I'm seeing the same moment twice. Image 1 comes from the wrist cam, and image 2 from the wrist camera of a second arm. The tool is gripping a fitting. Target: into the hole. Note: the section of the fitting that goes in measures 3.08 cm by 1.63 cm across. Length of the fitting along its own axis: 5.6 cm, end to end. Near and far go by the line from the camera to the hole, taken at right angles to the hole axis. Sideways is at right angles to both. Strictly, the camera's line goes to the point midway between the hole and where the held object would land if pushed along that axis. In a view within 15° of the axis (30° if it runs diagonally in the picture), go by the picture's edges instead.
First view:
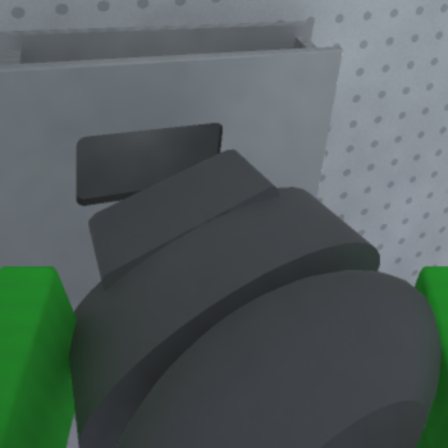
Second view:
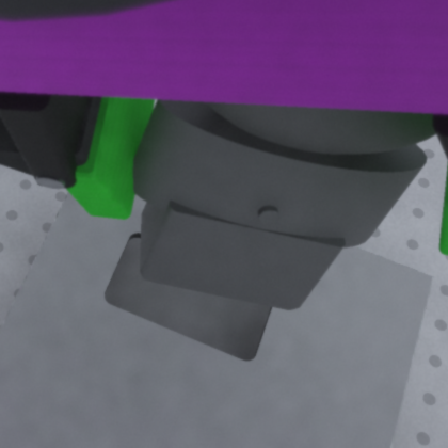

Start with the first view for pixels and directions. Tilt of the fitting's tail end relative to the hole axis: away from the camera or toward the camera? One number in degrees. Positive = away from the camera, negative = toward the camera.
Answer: -14
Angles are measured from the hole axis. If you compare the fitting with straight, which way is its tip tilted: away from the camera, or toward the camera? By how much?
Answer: Away from the camera, 14 degrees
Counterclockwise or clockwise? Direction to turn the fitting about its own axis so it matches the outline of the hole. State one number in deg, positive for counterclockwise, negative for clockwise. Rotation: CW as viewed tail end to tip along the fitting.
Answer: -17
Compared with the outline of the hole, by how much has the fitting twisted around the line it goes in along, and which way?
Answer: Anticlockwise, 17°.
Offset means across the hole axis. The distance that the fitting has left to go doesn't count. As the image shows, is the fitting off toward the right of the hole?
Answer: Yes
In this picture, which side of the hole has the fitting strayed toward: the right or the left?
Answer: It has strayed toward the right.
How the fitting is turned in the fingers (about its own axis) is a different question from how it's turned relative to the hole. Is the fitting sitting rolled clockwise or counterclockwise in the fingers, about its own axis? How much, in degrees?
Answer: 16° counterclockwise
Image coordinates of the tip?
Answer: (175, 214)
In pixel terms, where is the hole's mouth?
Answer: (151, 163)
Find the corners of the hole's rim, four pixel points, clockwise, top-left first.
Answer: (76, 137), (223, 121), (217, 185), (76, 207)
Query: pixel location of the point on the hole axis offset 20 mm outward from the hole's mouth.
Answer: (168, 229)
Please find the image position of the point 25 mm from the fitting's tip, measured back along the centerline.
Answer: (219, 290)
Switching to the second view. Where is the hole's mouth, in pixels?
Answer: (190, 294)
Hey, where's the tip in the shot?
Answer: (216, 263)
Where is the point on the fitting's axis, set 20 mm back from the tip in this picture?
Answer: (256, 193)
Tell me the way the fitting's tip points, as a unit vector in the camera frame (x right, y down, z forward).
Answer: [-0.20, 0.66, 0.73]
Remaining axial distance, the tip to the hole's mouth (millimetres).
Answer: 16.6 mm
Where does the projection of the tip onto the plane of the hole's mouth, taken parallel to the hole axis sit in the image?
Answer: (200, 297)
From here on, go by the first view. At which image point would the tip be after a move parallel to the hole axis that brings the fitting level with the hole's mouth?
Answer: (160, 161)
